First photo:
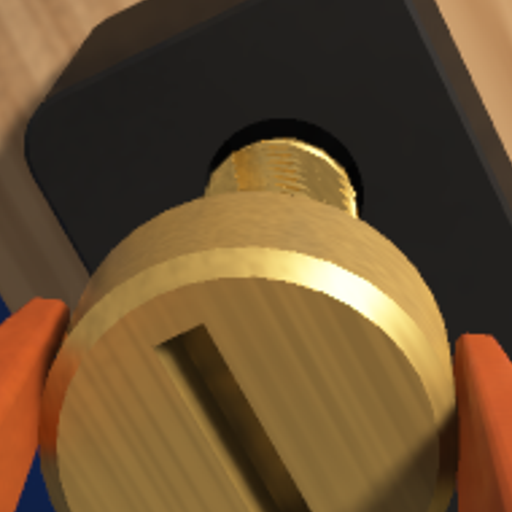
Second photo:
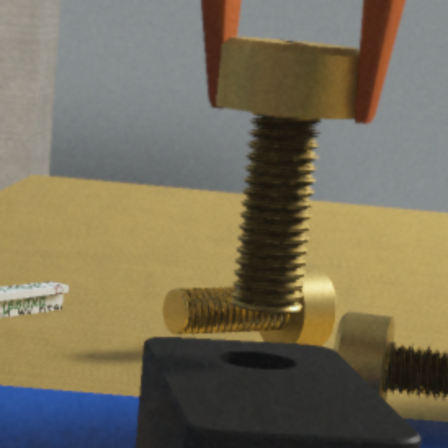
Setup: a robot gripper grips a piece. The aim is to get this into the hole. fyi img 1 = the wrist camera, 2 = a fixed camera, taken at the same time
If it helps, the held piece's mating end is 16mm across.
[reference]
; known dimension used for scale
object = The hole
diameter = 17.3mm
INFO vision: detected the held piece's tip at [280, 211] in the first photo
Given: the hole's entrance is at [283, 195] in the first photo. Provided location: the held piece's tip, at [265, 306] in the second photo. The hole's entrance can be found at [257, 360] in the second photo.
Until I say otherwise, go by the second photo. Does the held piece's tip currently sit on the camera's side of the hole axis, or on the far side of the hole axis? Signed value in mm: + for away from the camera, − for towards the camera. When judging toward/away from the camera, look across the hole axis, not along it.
1.9

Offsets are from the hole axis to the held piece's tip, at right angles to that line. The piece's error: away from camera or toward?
Away from the camera.

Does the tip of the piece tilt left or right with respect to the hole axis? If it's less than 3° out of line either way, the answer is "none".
none

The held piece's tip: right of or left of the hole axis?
Right
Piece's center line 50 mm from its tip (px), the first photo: [254, 411]
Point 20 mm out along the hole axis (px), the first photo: [273, 257]
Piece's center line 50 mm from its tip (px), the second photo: [289, 78]
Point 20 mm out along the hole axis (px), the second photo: [265, 270]
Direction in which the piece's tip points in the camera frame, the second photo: [-0.09, 0.98, 0.16]
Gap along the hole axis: 11.7 mm
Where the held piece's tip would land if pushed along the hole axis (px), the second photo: [261, 358]
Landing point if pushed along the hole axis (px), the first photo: [286, 177]

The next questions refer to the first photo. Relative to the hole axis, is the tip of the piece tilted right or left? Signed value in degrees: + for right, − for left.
-1
